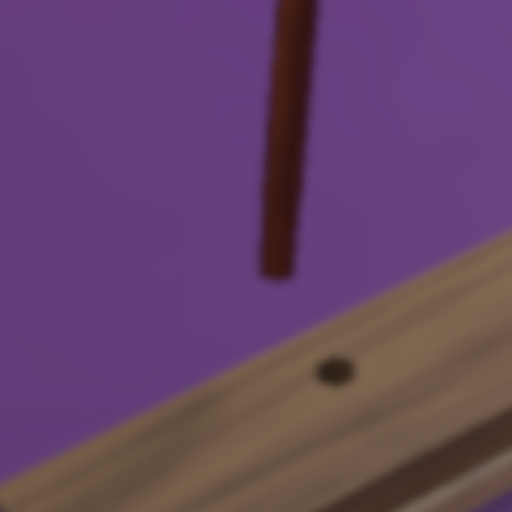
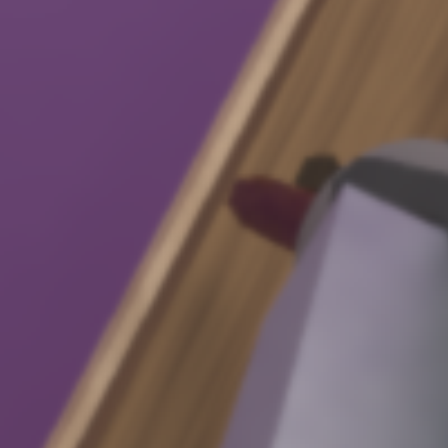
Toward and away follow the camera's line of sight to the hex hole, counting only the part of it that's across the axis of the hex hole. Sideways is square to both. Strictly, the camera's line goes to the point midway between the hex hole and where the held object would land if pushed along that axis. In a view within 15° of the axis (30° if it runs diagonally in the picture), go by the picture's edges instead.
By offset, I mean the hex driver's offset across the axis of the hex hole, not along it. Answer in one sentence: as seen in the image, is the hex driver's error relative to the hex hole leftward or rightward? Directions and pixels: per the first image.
Its error is leftward.
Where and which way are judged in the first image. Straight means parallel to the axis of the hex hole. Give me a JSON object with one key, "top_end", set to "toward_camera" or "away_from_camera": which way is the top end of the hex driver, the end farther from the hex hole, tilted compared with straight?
{"top_end": "away_from_camera"}
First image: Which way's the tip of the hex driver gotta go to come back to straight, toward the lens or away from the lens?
Away
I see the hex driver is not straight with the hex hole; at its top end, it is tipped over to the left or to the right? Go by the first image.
It is tipped to the right.
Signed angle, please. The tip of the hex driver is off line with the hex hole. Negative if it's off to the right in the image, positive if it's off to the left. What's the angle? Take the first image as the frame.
7°
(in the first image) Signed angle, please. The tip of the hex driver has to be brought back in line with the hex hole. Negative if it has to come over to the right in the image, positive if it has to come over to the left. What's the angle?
-7°
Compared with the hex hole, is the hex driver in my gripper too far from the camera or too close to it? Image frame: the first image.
It's too far from the camera.
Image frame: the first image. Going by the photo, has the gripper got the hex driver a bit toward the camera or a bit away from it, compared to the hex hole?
A bit away from the camera, 5.9 mm.
